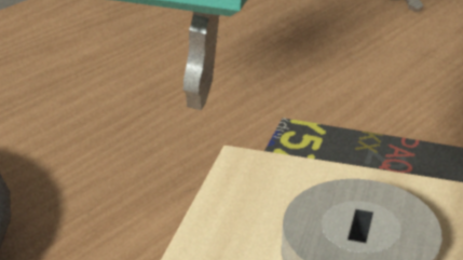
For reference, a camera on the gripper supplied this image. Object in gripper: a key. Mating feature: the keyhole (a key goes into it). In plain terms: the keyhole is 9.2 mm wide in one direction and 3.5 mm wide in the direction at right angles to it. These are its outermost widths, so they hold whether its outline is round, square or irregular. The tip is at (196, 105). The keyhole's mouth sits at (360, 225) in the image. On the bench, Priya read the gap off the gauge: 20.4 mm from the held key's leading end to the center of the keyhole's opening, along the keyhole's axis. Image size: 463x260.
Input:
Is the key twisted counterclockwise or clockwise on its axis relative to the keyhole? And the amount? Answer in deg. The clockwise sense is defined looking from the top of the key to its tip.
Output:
0°
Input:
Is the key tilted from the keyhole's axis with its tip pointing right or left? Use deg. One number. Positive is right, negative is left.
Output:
-8
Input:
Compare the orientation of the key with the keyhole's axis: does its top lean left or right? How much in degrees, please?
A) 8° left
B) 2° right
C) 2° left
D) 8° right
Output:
D
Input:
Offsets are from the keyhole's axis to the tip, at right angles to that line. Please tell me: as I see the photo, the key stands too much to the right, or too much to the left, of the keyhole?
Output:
Too much to the left
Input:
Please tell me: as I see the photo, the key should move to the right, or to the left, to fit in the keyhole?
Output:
To the right
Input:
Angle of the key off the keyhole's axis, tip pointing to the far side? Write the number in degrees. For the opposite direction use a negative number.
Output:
1
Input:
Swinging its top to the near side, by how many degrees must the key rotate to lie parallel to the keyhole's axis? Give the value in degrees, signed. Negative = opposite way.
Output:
-1
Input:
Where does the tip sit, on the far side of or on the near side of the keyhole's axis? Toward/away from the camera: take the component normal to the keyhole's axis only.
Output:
far side
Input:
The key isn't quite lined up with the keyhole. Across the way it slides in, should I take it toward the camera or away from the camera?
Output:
toward
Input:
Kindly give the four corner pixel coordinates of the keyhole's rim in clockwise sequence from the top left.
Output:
(355, 208), (373, 212), (366, 243), (346, 240)
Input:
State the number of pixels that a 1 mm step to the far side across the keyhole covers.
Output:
3.6
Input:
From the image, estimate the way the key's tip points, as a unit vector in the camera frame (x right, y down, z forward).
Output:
[-0.08, 0.70, 0.71]
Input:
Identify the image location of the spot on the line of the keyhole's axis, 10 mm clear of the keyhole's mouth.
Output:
(367, 182)
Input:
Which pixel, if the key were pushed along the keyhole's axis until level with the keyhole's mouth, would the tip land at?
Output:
(201, 195)
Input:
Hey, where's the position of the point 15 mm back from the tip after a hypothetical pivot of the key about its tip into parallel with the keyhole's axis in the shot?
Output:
(191, 23)
